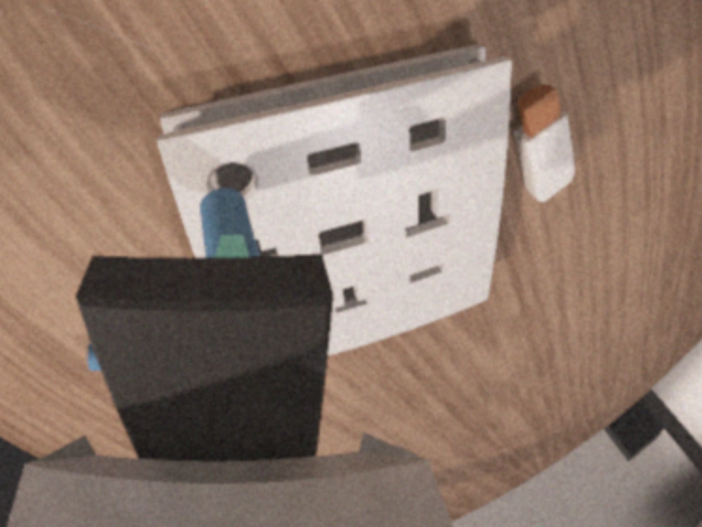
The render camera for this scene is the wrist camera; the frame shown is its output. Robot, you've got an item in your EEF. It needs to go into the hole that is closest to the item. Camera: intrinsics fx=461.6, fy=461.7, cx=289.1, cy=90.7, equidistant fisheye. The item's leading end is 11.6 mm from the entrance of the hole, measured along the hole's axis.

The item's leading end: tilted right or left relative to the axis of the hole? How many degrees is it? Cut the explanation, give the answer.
1 degree left
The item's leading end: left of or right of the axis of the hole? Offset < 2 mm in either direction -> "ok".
left
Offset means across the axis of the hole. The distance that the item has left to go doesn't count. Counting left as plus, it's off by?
4.1 mm
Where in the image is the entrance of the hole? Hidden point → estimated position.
x=232, y=183
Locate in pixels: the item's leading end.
x=222, y=206
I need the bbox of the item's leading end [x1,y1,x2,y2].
[199, 187, 246, 223]
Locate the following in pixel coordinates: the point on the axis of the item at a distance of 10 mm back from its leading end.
x=227, y=229
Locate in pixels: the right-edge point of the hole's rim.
x=254, y=180
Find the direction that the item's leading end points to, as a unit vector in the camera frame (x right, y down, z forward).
[-0.23, -0.43, 0.87]
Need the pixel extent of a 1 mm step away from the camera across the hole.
2.7
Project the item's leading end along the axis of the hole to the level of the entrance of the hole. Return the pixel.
x=219, y=185
